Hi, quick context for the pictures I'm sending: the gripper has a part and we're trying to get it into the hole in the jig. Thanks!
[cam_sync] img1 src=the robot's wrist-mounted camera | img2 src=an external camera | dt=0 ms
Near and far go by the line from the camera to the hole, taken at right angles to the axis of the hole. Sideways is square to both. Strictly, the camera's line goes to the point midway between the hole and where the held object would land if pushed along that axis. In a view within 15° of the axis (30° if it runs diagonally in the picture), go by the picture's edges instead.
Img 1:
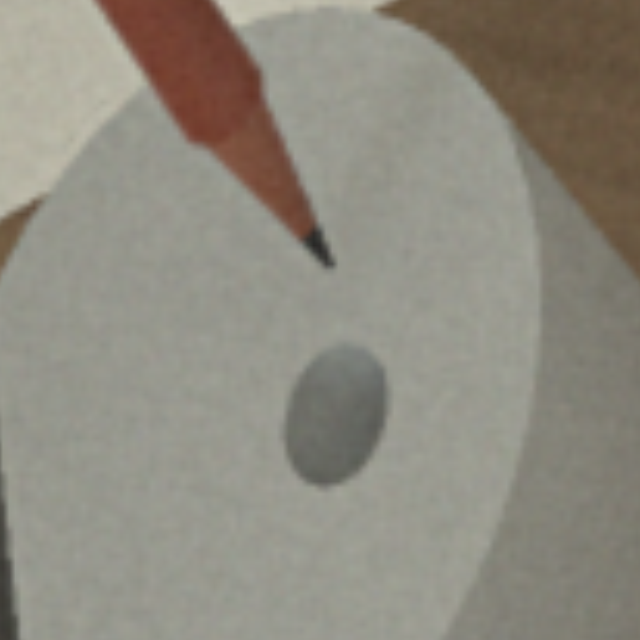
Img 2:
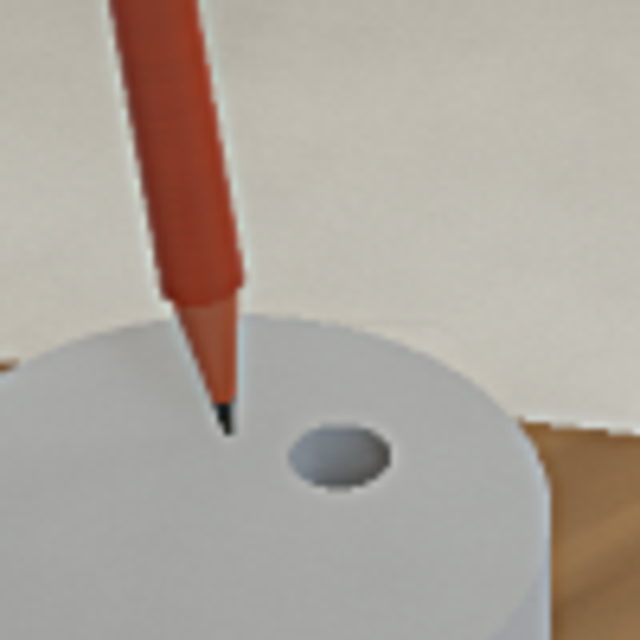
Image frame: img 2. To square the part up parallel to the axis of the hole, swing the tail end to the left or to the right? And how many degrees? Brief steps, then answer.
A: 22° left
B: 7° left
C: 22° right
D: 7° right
Leading end at (229,433)
30 mm back along its center line: (179,149)
If it were straight, that would be at (219,162)
The difference has a component of 40.6 px to the left
At about 11.55 px/mm, that's 40.6 / 11.55 = 3.5 mm
Its tail end leans asin(3.5 / 30) = 7° that way, so its leading end points to the right
So: D

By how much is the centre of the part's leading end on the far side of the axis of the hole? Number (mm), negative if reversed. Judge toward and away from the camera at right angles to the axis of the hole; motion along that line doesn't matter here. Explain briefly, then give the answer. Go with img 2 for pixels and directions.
Img 2: leading end at (229,433), hole at (340,456)
Img 1: leading end at (330,265), hole at (335,412)
Let g be the gap along the axis, d the offset away from img 2's camera, and s the offset to the right in img 2
s ≈ -9.8 mm
In img 2 it looks 2.3 mm out along the axis: 0.78 g + 0.63 d + 0.01 s = 2.3
In img 1 it looks 6.8 mm across the axis (right is positive): 0.93 d - 0.36 s = 6.8
Solving: g = 0.2 mm, d = 3.5 mm
So: 3.5

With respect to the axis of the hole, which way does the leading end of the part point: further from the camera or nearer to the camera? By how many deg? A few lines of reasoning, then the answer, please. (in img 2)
Leading end at (229,433)
30 mm back along its center line: (179,149)
If it were straight, that would be at (219,162)
The difference has a component of 17.0 px further from the camera
At about 6.88 px/mm, that's 17.0 / 6.88 = 2.5 mm
Its tail end leans asin(2.5 / 30) = 5° that way, so its leading end points nearer to the camera
So: Nearer, 5°

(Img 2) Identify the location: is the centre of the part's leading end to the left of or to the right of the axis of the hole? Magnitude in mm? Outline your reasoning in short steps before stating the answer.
Leading end at (229,433), hole at (340,456)
Gap along the axis ≈ 0.2 mm
Pushed straight in, it lands at (229,435)
Its miss has a component of 110.5 px to the left
Scale that way ≈ 11.28 px/mm
Offset = 110.5 / 11.28 = 9.8 mm
So: Left, 9.8 mm
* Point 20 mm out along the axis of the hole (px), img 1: (177,234)
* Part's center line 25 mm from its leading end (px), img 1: (162,11)
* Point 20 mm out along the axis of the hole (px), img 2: (336,277)
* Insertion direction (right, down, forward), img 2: [0.00, 0.80, 0.61]
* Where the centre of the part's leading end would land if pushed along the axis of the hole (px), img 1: (331,266)

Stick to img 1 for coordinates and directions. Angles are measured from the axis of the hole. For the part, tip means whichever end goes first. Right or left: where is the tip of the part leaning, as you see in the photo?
left

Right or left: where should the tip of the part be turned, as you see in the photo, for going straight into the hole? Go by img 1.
right
